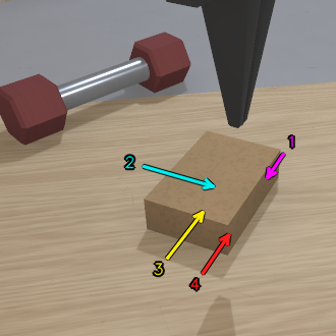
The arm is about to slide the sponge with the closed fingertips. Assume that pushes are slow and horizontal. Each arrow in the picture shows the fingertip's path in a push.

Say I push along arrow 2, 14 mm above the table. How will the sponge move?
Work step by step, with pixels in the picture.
The push goes from (143, 166) to (212, 186).
In the picture, it goes mostly right.
The center of mass is at (216, 187).
The push's line passes through the center of mass.
Pushing right, through the center of mass, slides it with almost no turn.
Answer: It slides along with almost no turn.
